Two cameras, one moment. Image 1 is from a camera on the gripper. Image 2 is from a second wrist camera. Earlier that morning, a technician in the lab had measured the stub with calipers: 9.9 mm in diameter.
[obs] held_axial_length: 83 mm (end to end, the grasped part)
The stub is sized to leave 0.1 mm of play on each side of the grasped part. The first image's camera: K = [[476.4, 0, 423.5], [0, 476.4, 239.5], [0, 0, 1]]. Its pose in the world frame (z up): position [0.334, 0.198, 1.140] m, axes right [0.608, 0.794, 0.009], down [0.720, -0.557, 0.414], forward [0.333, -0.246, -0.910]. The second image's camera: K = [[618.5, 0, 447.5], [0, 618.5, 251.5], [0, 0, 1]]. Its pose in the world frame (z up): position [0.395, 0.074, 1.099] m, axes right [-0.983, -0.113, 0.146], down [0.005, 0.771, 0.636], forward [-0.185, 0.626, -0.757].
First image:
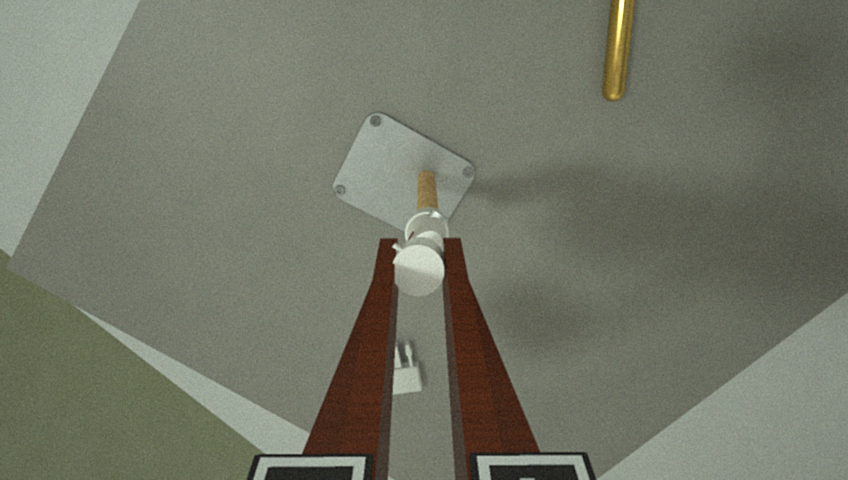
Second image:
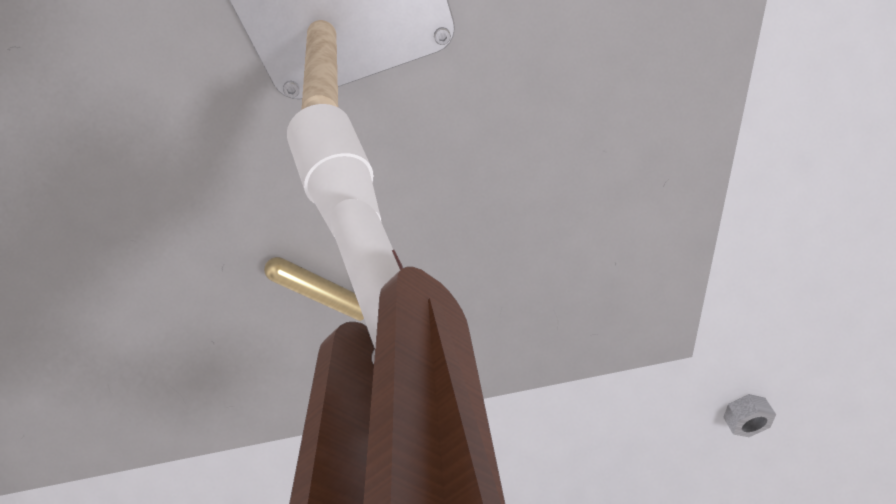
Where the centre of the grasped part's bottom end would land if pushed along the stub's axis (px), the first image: (428, 217)
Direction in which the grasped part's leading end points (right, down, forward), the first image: [0.04, -0.16, 0.99]
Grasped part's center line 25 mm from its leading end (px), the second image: (344, 193)
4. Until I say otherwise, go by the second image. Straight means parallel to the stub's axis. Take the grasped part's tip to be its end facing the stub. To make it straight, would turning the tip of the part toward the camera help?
No
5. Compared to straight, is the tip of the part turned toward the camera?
Yes
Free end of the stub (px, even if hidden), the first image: (428, 217)
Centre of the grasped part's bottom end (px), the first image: (428, 226)
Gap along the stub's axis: 10.0 mm
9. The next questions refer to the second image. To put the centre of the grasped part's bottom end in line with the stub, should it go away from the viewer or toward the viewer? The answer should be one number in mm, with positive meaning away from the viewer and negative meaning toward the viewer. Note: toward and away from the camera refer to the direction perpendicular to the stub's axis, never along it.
0.1
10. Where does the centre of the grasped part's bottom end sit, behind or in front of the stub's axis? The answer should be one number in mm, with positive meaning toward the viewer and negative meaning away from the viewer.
0.1
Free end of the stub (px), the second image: (319, 113)
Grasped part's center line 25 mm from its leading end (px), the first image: (426, 235)
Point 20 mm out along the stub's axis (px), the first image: (428, 235)
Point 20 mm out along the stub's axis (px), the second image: (319, 151)
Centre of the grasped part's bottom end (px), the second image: (319, 131)
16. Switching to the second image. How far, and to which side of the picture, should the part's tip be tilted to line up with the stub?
14° to the right
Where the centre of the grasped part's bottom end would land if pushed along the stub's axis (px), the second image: (319, 113)
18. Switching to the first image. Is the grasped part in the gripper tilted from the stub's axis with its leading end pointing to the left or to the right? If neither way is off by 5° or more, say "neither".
neither
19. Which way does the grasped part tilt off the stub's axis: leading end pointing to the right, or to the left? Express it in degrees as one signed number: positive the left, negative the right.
-2
